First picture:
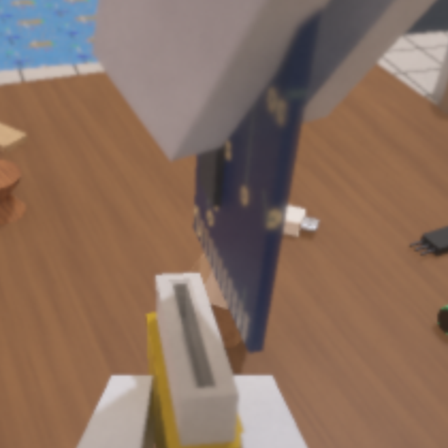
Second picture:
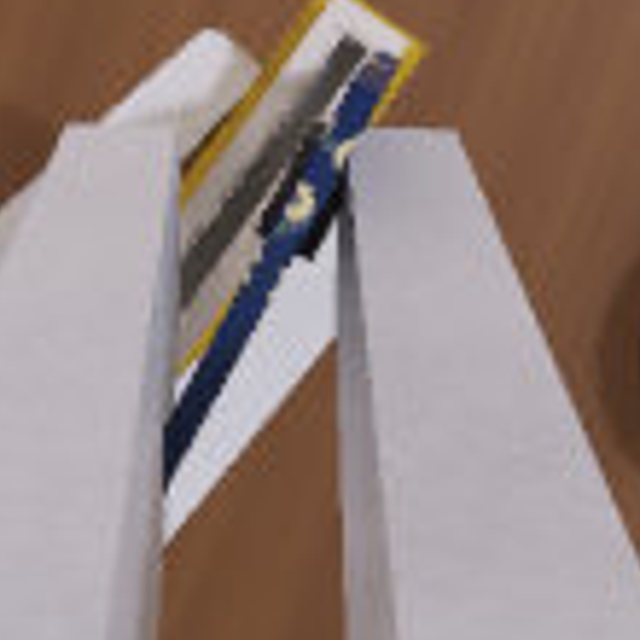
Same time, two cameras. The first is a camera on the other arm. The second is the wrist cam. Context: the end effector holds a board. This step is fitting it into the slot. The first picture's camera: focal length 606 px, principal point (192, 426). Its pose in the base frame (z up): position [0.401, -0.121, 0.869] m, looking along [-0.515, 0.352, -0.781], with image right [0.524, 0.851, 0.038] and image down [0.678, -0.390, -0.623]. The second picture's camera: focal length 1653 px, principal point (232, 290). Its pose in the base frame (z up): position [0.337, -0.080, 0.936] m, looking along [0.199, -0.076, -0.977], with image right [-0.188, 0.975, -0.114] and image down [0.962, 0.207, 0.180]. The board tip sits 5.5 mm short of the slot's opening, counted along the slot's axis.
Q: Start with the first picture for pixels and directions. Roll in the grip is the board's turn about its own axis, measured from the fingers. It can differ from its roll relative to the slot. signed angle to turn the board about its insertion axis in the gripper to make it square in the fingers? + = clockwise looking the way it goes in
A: -27°
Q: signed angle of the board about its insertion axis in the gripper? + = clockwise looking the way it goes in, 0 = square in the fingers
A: +27°
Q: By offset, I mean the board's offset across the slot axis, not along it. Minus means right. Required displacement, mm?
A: 3.9 mm
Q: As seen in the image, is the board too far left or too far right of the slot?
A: Too far right
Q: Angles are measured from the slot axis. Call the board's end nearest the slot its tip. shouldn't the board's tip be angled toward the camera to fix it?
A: yes
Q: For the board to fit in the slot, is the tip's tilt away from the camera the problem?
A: Yes
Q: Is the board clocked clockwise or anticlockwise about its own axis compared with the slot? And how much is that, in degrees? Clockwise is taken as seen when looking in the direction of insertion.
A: anticlockwise, 7°
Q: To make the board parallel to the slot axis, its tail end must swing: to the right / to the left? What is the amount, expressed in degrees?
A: left, 1°
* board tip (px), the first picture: (224, 285)
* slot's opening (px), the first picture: (191, 326)
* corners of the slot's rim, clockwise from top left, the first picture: (172, 281), (187, 280), (216, 384), (197, 385)
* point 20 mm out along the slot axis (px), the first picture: (195, 162)
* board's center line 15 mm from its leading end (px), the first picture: (235, 167)
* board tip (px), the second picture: (306, 208)
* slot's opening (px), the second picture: (258, 179)
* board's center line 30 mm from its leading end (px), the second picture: (262, 283)
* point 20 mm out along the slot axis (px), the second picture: (262, 168)
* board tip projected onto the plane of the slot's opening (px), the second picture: (303, 209)
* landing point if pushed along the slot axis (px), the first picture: (222, 324)
